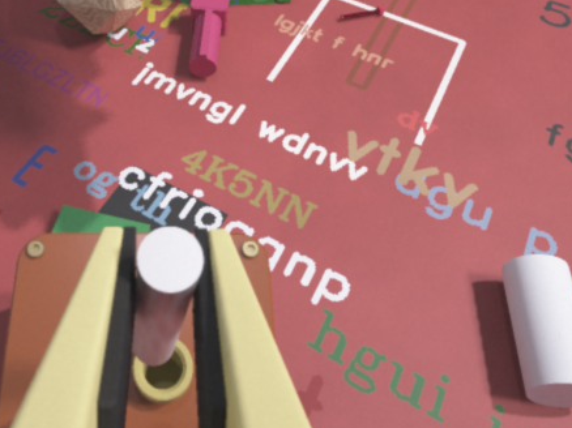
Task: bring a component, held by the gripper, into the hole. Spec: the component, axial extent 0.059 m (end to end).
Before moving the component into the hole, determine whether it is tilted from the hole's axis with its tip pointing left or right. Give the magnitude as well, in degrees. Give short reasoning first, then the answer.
Tip at (153, 342)
50 mm back along its center line: (166, 276)
If it were straight, that would be at (143, 275)
The difference has a component of 22.9 px right
At about 6.59 px/mm, that's 22.9 / 6.59 = 3.5 mm
Its back end leans asin(3.5 / 50) = 4° that way, so its tip points left
Answer: left, 4 deg
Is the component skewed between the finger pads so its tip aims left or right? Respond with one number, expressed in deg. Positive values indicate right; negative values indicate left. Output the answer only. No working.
-3
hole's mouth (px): (162, 367)
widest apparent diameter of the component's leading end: 46 px
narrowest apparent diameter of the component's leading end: 43 px
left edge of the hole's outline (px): (142, 367)
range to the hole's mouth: 18.6 cm
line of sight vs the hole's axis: 9 deg
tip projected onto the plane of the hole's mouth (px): (157, 368)
